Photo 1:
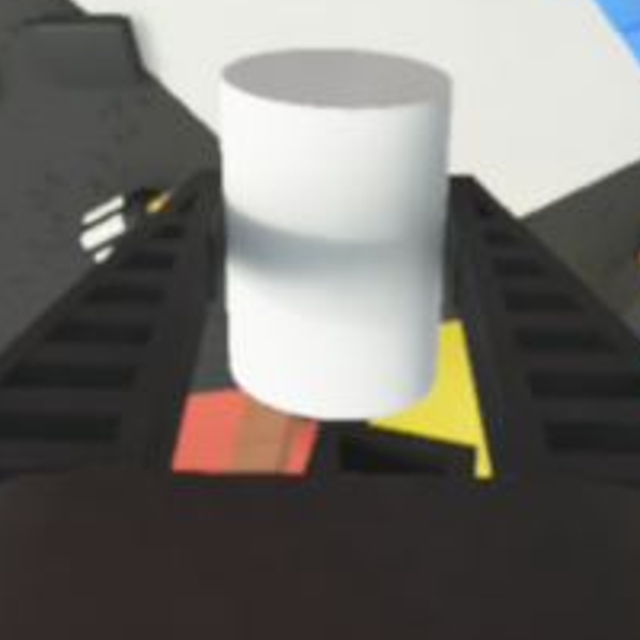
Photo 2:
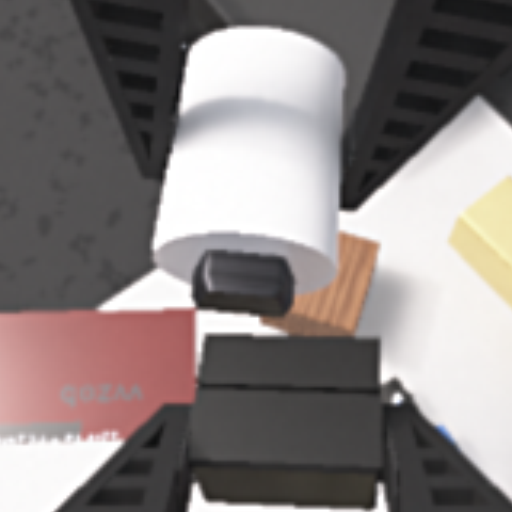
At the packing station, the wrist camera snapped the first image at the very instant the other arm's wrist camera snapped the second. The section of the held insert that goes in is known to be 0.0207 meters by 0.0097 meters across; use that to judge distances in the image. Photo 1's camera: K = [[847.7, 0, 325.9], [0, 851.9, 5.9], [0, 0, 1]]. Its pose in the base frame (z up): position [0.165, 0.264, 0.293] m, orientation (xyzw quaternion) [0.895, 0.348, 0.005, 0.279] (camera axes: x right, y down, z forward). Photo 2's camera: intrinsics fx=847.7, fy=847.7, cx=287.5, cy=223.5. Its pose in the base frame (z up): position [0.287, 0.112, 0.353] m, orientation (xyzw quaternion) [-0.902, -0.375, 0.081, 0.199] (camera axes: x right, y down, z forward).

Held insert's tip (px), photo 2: x=240, y=304
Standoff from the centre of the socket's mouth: 11.6 mm
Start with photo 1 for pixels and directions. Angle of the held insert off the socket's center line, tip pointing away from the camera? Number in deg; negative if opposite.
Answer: 0
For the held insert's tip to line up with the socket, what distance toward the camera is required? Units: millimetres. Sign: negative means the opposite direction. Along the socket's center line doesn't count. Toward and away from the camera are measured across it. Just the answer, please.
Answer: +2.5
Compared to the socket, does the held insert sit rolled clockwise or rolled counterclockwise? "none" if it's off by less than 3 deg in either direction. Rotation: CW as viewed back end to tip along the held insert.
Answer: Counterclockwise
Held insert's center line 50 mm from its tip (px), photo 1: x=335, y=162
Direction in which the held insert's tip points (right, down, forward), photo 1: [0.00, 0.94, 0.33]
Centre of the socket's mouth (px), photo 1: x=389, y=469
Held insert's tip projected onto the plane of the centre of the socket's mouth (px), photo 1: x=332, y=454
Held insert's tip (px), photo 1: x=332, y=405
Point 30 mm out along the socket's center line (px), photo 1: x=394, y=335
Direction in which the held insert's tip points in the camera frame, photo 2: [-0.06, 0.81, -0.59]
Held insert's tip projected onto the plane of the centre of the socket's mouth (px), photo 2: x=234, y=359
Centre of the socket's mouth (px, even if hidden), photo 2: x=294, y=360
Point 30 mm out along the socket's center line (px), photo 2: x=302, y=227
